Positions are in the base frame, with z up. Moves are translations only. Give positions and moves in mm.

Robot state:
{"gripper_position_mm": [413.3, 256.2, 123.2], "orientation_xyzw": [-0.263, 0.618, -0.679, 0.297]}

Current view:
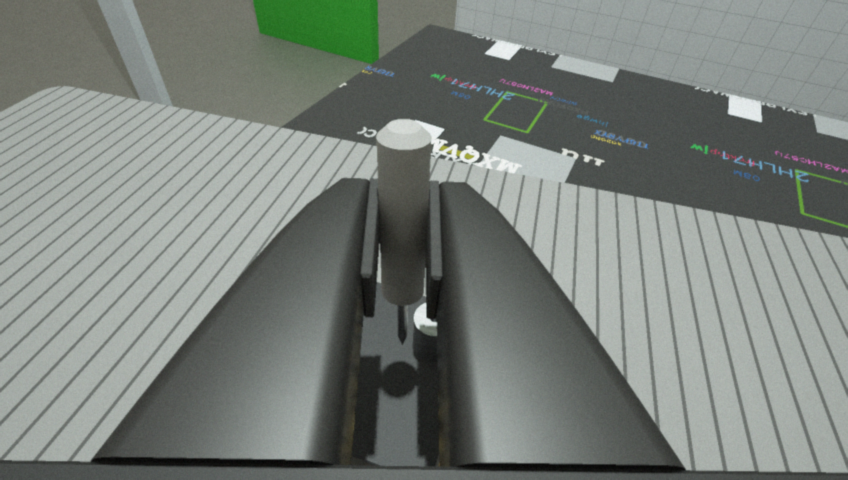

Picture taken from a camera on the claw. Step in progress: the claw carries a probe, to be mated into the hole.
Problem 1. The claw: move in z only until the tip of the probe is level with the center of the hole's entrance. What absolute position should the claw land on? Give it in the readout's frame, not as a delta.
[413.3, 256.2, 123.0]
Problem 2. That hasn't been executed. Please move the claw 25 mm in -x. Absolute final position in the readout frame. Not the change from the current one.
[388.3, 256.2, 123.2]
